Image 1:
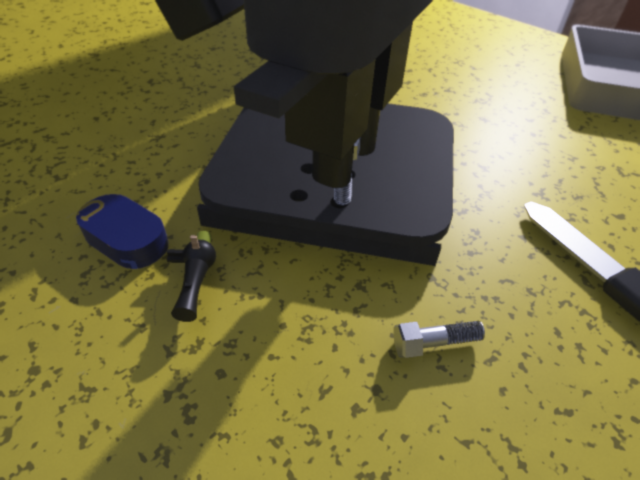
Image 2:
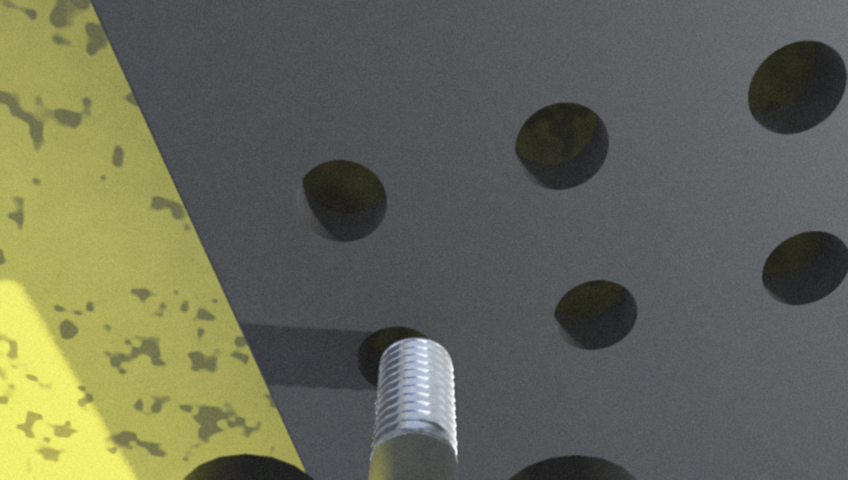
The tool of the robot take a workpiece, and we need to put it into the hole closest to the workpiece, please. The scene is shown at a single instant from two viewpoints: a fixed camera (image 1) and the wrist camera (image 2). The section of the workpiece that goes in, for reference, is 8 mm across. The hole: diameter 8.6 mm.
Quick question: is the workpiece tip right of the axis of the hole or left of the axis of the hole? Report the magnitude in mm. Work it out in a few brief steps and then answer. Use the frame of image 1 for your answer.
Tip at (342, 199), hole at (339, 202)
Gap along the axis ≈ 0.3 mm
Pushed straight in, it lands at (342, 200)
Its miss has a component of 2.8 px right
Scale that way ≈ 2.17 px/mm
Offset = 2.8 / 2.17 = 1.3 mm
Answer: 1.3 mm right
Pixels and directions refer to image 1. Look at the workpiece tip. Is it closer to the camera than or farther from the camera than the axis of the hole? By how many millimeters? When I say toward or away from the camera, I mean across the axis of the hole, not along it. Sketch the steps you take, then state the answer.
Image 1: tip at (342, 199), hole at (339, 202)
Image 2: tip at (415, 366), hole at (397, 360)
Let g be the gap along the axis, d the offset away from image 1's camera, and s the offset to the right in image 1
s ≈ 1.3 mm
In image 1 it looks 1.3 mm out along the axis: 0.75 g + 0.66 d = 1.3
In image 2 it looks 2.0 mm across the axis (right is positive): 0.91 d + 0.41 s = 2.0
Solving: g = 0.3 mm, d = 1.6 mm
Answer: 1.6 mm farther
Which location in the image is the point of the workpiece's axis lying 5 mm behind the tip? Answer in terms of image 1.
(342, 191)
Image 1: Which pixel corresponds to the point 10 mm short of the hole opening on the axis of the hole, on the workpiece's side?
(340, 185)
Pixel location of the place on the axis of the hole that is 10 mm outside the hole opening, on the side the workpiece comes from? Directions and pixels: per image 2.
(395, 424)
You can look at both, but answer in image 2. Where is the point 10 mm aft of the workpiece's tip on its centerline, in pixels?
(414, 427)
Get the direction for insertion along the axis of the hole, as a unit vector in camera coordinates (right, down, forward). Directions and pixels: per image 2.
[-0.01, -0.48, 0.88]
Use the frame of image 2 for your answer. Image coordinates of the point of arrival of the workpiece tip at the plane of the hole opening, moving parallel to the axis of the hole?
(415, 364)
